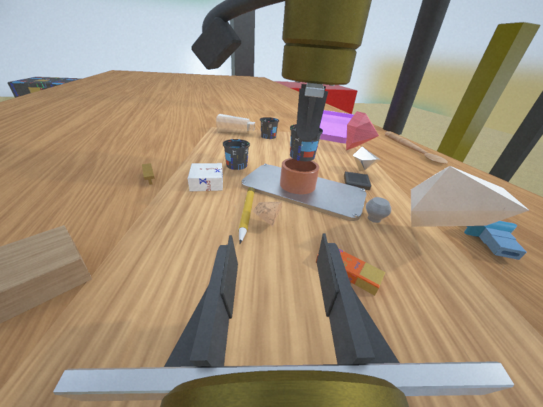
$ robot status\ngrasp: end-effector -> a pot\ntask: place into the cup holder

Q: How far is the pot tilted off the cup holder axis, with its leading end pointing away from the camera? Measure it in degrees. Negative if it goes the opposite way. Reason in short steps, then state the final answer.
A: If it were straight, the pot would be seen about 69° from end-on
It's seen about 69° from end-on
Its rear end leans 69 - 69 = 0°
So: 0
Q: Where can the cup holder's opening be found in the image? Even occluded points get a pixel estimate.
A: (300, 164)
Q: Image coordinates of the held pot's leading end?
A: (302, 156)
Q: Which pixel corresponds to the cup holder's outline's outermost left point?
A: (284, 162)
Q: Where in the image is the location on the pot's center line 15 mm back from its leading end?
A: (304, 143)
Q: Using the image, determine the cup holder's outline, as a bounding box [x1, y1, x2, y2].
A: [284, 158, 316, 171]
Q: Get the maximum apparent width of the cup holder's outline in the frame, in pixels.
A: 32 px
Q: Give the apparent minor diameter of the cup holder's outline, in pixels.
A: 13 px
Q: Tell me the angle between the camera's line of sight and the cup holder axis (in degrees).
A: 67°
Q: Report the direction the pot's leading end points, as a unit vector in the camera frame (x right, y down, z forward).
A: [-0.07, 0.83, 0.55]
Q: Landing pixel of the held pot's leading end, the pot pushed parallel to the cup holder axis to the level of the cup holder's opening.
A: (301, 160)
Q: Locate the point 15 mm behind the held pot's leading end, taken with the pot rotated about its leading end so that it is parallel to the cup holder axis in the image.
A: (303, 143)
